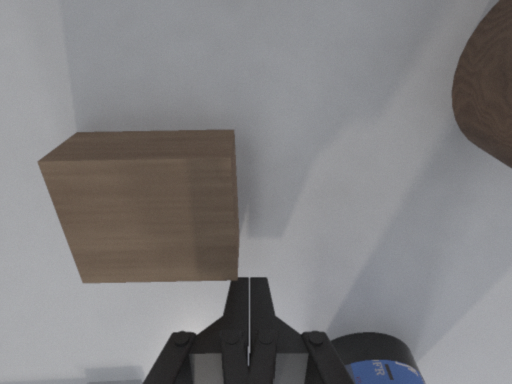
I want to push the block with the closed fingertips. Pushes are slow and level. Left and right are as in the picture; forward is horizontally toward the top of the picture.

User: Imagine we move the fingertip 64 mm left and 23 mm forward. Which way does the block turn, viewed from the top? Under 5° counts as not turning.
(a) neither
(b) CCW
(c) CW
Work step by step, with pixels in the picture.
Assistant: The push goes from [249, 299] to [69, 255].
In the picture, it goes mostly left.
The center of mass is at [157, 207]. Projected to the push's height, it's at [155, 213].
The push's line passes below the center of mass.
Pushing left, below the center of mass, turns it clockwise.
Answer: c

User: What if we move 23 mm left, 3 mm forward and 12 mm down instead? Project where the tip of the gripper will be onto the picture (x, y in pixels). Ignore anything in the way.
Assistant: [195, 272]
